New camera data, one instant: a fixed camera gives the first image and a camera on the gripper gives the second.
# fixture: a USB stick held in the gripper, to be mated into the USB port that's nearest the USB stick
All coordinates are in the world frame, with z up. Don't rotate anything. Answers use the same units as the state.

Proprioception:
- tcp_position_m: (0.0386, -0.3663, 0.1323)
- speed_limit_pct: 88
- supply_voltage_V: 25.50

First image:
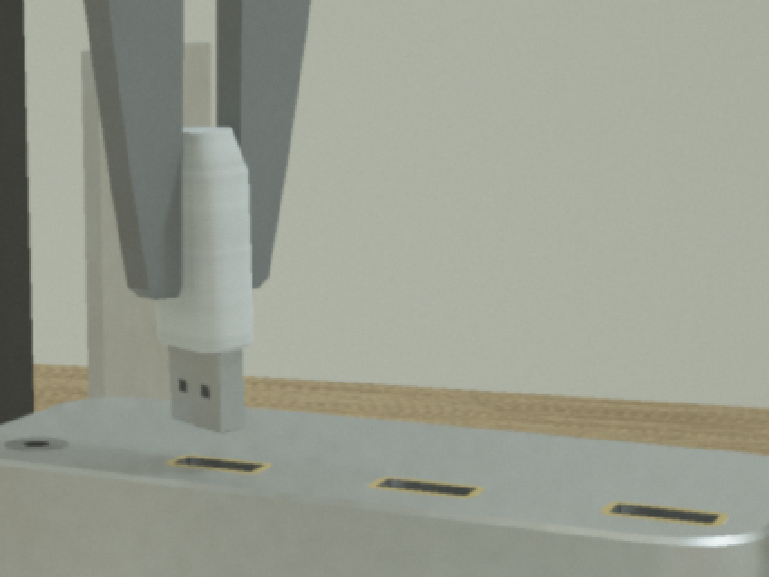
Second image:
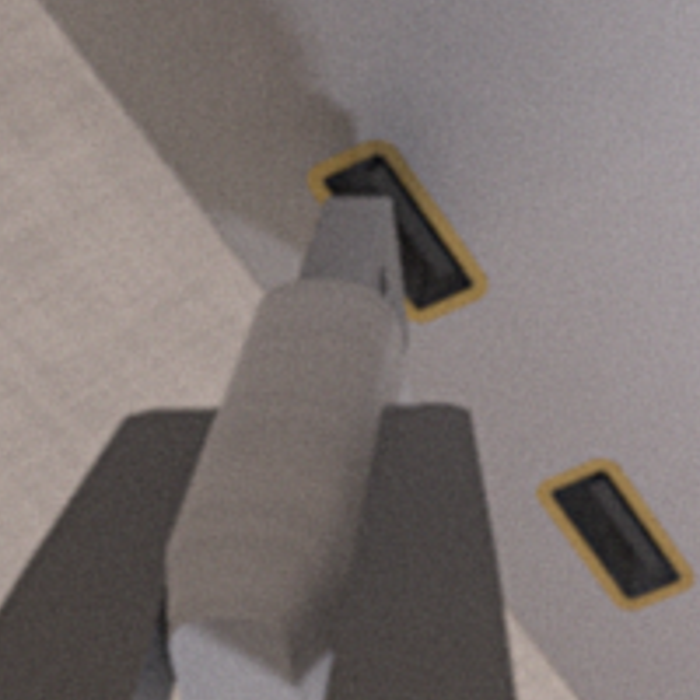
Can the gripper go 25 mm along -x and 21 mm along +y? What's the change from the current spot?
(-0.0250, 0.0210, 0.0000)

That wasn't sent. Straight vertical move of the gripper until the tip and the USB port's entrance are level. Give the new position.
(0.0386, -0.3663, 0.1262)
